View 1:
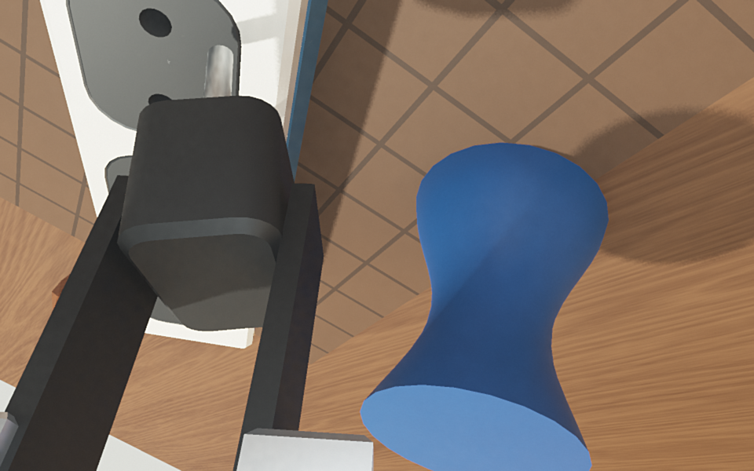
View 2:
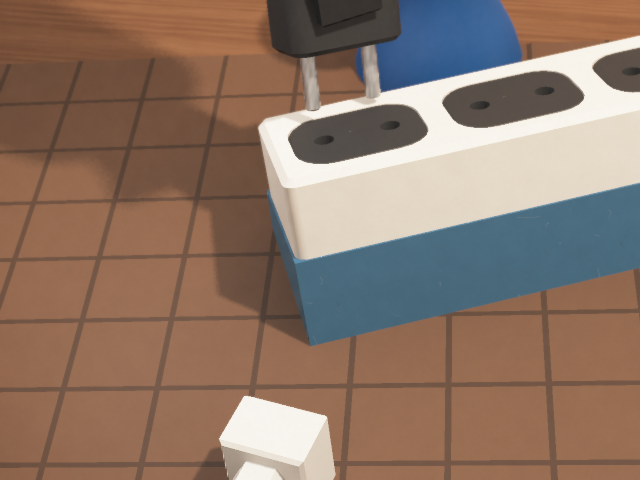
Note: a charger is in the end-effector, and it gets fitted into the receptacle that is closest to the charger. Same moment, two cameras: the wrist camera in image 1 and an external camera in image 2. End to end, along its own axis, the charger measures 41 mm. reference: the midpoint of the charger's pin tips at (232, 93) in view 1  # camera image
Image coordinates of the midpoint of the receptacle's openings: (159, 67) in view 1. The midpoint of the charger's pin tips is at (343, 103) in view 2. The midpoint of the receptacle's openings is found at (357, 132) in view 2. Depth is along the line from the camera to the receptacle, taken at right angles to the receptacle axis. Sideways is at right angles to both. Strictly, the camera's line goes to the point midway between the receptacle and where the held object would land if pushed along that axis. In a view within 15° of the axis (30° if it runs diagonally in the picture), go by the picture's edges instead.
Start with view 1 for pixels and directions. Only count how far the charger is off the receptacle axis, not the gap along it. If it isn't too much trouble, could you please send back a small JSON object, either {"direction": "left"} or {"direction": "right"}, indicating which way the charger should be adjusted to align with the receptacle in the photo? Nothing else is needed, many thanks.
{"direction": "left"}
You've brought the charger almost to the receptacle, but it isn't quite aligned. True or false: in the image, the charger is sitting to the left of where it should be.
False
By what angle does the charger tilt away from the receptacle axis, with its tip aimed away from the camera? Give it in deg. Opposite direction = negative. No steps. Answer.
-1
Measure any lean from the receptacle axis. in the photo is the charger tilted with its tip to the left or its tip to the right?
left
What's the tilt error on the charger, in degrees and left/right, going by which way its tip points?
11° left
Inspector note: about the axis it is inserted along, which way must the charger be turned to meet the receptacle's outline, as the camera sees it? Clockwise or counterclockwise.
clockwise
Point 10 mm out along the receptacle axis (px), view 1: (142, 100)
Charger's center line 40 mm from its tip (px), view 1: (222, 281)
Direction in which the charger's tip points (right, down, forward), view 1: [-0.09, -0.85, 0.52]
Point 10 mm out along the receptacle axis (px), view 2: (352, 100)
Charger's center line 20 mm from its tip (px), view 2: (336, 34)
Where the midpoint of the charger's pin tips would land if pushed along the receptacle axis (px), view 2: (345, 112)
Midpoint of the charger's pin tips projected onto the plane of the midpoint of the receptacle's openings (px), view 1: (236, 83)
